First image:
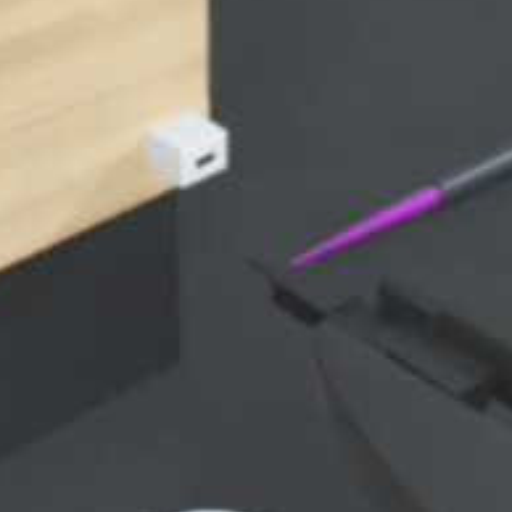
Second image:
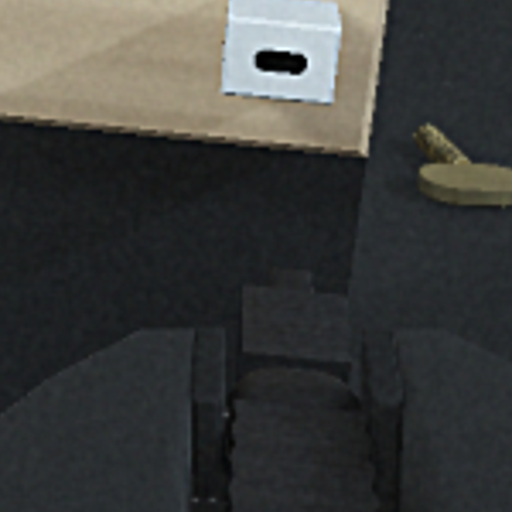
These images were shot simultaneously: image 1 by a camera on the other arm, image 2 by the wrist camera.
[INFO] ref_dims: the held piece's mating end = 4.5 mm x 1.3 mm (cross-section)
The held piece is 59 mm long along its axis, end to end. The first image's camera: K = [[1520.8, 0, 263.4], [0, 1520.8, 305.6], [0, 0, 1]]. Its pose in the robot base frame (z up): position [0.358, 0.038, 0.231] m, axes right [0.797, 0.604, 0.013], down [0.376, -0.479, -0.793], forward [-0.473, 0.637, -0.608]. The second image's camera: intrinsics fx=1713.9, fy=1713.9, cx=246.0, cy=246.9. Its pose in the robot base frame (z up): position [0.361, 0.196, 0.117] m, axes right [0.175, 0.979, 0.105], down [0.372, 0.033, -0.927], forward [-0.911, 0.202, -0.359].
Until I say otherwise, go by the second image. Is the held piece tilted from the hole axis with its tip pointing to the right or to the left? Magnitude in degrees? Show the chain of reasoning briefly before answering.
Tip at (289, 274)
30 mm back along its center line: (293, 410)
If it were straight, that would be at (297, 411)
The difference has a component of 4.0 px to the left
At about 12.22 px/mm, that's 4.0 / 12.22 = 0.3 mm
Its tail end leans asin(0.3 / 30) = 1° that way, so its tip points to the right
Answer: Right, 1°

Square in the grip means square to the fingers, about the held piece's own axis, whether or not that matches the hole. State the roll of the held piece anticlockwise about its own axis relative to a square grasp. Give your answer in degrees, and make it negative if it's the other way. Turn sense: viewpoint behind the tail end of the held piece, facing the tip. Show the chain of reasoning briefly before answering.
Across its tip, its midline runs from (267, 271) to (312, 276)
Square in the fingers, that would run from (267, 273) to (312, 274)
So it's rolled about 6° clockwise
Answer: -6

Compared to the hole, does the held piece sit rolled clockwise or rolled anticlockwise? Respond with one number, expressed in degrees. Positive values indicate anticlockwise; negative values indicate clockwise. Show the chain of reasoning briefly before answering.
Across its tip, its midline runs from (267, 271) to (312, 276)
Matched to the hole, that would run from (267, 271) to (312, 276)
So it's rolled about 0°
Answer: 0

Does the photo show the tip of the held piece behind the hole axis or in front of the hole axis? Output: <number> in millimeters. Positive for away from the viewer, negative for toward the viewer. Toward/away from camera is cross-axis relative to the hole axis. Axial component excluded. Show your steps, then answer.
The second image: tip at (289, 274), hole at (280, 62)
The first image: tip at (253, 255), hole at (205, 160)
Let g be the gap along the axis, d the offset away from the second image's camera, and s the offset to the right in the second image
s ≈ -0.3 mm
In the second image it looks 20.7 mm out along the axis: 0.26 g + 0.97 d = 20.7
In the first image it looks 17.9 mm out along the axis: 0.76 g + 0.52 d + 0.38 s = 17.9
Solving: g = 11.1 mm, d = 18.4 mm
Answer: 18.4
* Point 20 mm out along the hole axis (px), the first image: (275, 203)
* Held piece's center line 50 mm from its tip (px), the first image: (437, 378)
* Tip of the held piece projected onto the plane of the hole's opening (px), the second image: (287, 234)
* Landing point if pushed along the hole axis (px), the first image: (216, 232)
